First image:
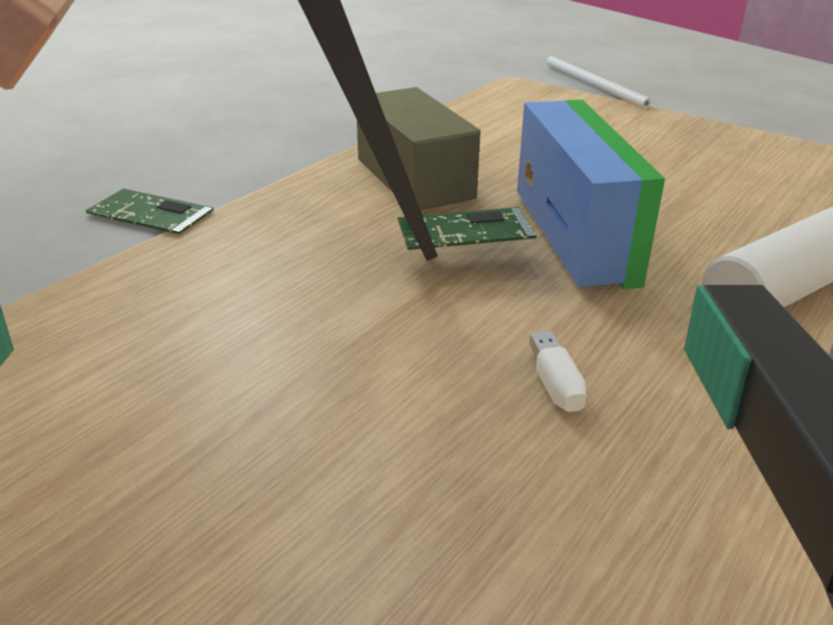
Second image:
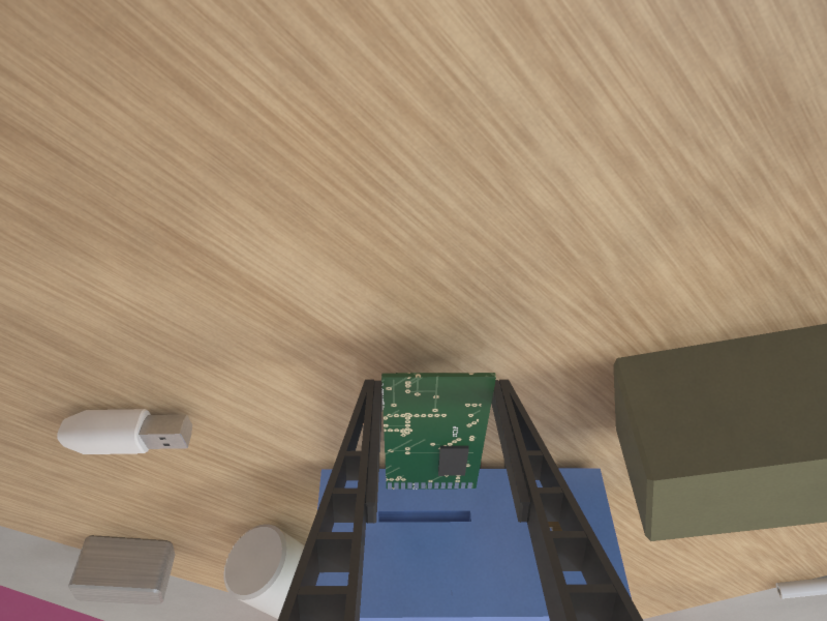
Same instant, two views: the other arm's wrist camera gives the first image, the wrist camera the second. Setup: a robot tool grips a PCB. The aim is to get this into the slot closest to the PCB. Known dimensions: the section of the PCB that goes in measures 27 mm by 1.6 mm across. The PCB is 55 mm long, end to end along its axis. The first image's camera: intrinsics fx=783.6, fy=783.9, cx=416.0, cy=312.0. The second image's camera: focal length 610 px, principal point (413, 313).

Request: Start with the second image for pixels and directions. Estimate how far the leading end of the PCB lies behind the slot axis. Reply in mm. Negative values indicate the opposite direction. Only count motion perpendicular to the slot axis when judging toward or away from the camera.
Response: 4.0
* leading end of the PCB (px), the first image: (527, 222)
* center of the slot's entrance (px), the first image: (556, 214)
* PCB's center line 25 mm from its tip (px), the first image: (471, 227)
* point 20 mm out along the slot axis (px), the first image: (511, 217)
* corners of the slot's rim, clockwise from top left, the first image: (546, 196), (568, 225), (567, 233), (546, 203)
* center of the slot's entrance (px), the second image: (424, 516)
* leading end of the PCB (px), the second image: (431, 486)
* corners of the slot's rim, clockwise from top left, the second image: (378, 511), (470, 510), (471, 521), (377, 522)
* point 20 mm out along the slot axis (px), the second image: (426, 486)
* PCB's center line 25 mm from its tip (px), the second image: (434, 442)
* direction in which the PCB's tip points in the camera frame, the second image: [-0.01, 0.69, 0.73]
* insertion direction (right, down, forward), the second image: [-0.01, 0.68, 0.73]
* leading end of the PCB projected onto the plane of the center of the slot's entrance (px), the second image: (429, 504)
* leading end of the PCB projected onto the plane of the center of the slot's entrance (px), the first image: (554, 220)
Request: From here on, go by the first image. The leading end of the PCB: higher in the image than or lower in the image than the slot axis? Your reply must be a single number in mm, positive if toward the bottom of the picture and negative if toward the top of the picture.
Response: 2.5
